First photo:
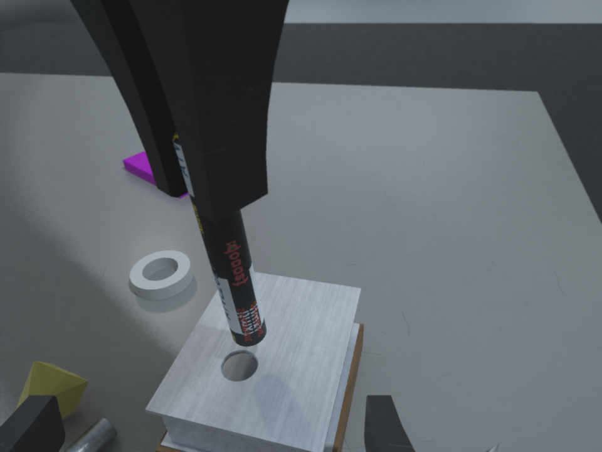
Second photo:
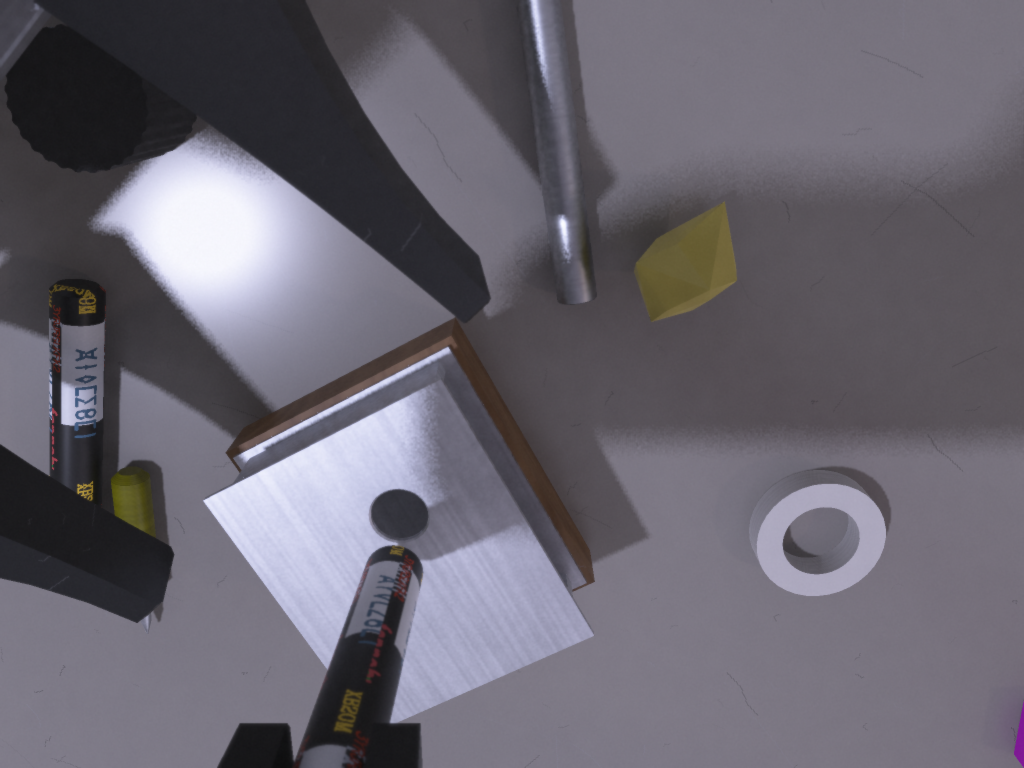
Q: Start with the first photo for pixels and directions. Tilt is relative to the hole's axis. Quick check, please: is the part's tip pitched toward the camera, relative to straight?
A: No
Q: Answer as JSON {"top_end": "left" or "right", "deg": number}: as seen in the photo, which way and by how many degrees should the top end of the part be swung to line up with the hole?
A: {"top_end": "right", "deg": 3.1}
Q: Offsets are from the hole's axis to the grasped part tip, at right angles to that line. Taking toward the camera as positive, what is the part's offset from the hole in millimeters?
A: -3.7 mm
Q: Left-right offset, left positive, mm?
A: -5.7 mm
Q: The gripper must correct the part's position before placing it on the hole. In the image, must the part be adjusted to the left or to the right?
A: To the left
